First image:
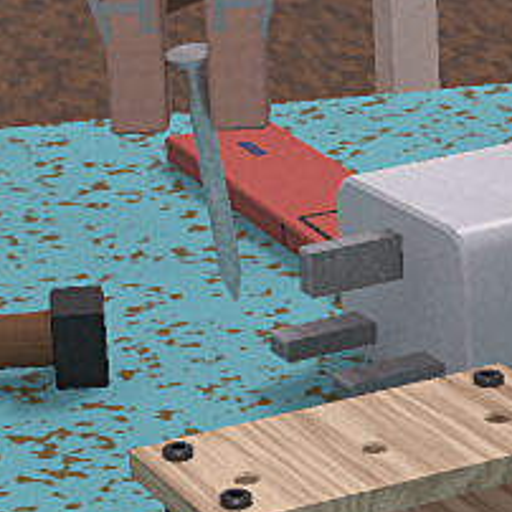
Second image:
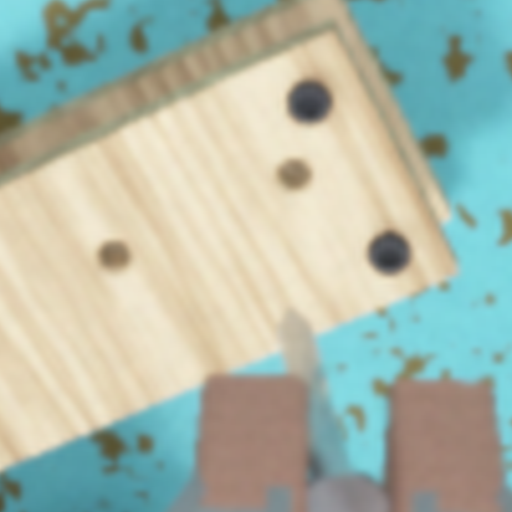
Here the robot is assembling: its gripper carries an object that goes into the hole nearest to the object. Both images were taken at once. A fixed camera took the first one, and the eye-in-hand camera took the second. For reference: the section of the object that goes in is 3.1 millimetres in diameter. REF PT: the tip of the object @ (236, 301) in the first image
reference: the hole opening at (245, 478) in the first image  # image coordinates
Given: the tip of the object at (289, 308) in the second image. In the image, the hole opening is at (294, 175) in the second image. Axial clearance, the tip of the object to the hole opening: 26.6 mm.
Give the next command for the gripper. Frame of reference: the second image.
Swing the object's tail end 6 degrees left and 6 degrees to the far side, pivoting on its tip. Move the object 0.8 mm to the near side. Then guide it straight in.
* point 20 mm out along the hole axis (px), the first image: (238, 347)
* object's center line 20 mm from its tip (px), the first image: (212, 173)
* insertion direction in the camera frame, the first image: [0.10, 0.96, 0.26]
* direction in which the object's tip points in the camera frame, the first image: [0.22, 0.92, 0.33]
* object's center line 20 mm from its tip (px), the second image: (314, 406)
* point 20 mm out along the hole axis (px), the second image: (292, 265)
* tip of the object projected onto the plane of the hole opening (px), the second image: (292, 182)
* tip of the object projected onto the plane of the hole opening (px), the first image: (246, 475)
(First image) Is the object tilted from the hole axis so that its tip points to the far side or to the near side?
far side
